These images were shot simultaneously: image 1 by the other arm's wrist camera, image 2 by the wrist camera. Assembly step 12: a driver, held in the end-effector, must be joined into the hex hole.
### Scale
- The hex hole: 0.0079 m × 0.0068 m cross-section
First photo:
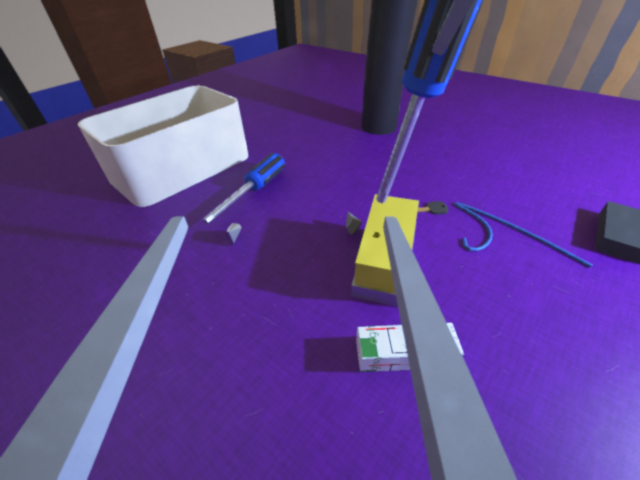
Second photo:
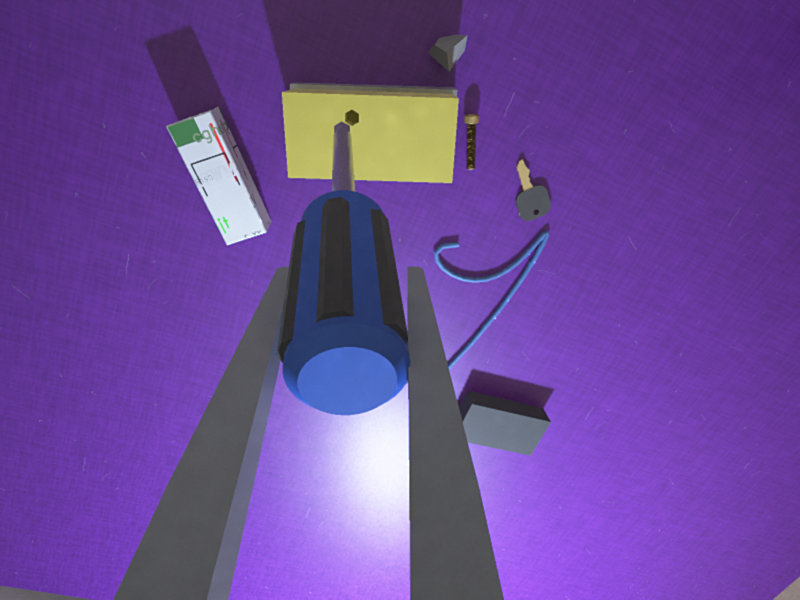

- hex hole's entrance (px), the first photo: (376, 234)
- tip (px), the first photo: (380, 200)
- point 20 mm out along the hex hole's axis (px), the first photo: (377, 218)
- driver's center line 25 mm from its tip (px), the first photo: (390, 173)
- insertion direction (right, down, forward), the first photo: [0.06, 0.67, 0.74]
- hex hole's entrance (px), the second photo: (352, 117)
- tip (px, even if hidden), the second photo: (342, 129)
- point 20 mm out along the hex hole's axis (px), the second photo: (347, 122)
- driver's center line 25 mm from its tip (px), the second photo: (342, 151)
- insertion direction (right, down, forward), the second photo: [0.00, -0.45, 0.89]
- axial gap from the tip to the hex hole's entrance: 39.0 mm
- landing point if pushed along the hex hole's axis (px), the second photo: (351, 119)
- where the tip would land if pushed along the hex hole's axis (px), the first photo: (376, 235)
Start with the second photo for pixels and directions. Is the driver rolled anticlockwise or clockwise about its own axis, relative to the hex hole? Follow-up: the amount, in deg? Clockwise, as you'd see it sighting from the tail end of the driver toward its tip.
2° anticlockwise
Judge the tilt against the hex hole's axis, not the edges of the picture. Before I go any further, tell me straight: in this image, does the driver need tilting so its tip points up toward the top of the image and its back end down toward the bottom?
No
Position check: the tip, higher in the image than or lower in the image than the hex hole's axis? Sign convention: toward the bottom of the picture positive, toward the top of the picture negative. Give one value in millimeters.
0.6
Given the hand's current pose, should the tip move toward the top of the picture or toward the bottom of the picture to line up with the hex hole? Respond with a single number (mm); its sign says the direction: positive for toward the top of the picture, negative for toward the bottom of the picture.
0.6
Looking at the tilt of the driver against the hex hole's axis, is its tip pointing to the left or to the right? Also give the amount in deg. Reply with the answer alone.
6° left
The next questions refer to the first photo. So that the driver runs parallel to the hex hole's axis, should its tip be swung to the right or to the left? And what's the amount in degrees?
11° right
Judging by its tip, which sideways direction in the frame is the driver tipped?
Left
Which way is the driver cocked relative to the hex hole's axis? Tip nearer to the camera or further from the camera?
nearer
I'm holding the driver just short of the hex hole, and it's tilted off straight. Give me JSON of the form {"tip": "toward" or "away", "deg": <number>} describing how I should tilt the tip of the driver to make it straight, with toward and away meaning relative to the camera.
{"tip": "away", "deg": 5}
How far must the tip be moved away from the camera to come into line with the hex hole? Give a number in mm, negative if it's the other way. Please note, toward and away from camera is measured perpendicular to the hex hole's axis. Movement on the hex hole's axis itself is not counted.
0.5
